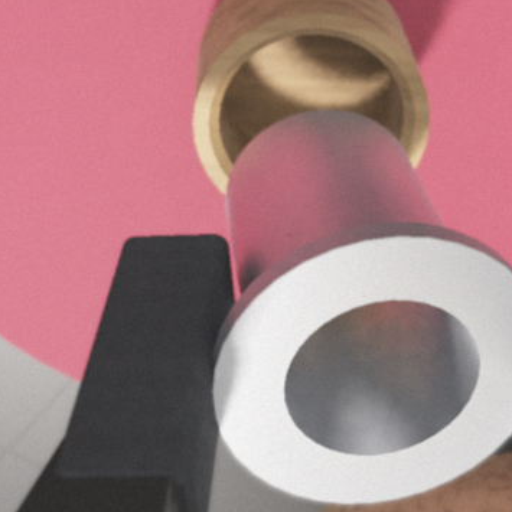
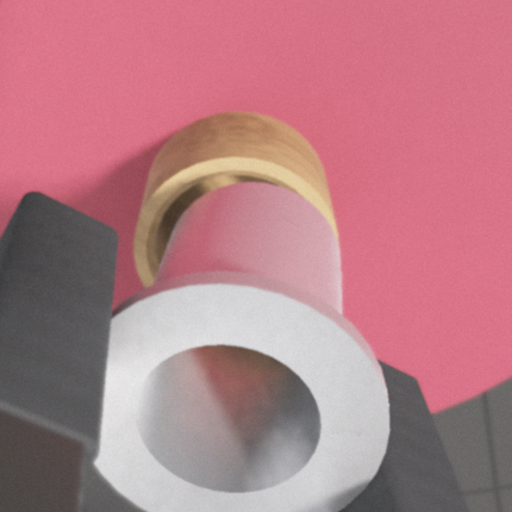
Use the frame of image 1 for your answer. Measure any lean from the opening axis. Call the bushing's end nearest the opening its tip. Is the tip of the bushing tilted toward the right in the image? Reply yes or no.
no
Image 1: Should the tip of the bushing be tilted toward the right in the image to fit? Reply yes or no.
yes
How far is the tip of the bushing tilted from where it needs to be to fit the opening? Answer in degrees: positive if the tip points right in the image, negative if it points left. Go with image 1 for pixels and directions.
-5°
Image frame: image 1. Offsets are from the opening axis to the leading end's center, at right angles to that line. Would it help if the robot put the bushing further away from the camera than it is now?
No
